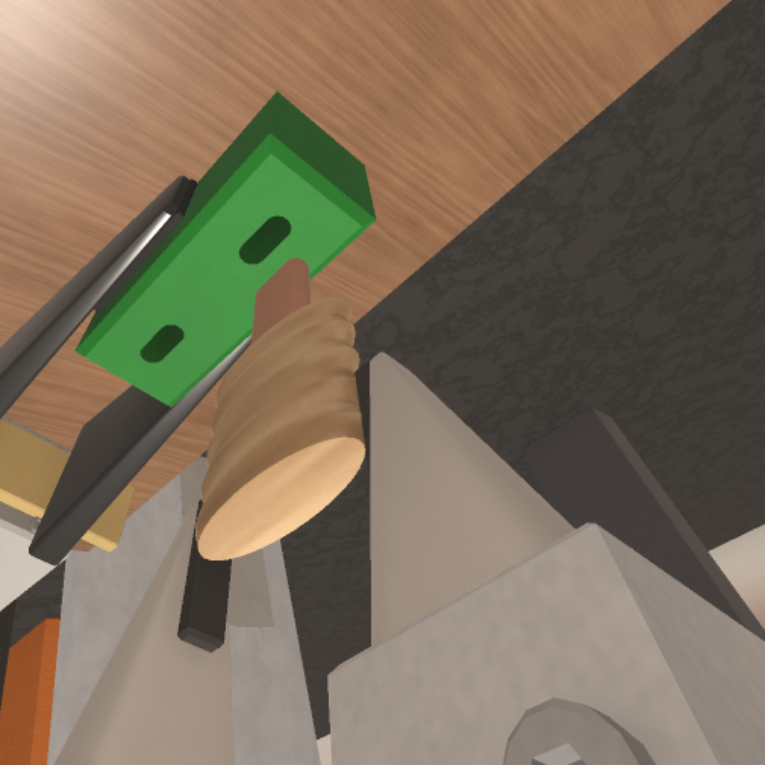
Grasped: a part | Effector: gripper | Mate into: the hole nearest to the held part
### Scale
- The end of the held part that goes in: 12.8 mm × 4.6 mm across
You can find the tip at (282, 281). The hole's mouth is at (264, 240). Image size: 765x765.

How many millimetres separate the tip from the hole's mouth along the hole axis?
12.3 mm
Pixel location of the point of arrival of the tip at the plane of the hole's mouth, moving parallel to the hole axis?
(284, 246)
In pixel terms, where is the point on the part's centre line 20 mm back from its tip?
(280, 353)
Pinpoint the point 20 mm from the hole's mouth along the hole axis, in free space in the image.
(256, 301)
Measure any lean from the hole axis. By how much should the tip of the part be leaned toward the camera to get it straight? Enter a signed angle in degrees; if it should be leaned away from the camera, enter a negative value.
1.9°
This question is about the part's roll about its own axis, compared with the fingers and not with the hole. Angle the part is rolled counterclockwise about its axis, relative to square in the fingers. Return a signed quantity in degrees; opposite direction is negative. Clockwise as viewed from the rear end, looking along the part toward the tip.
0.0
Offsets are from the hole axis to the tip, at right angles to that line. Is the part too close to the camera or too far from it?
Too far
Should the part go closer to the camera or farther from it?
Closer
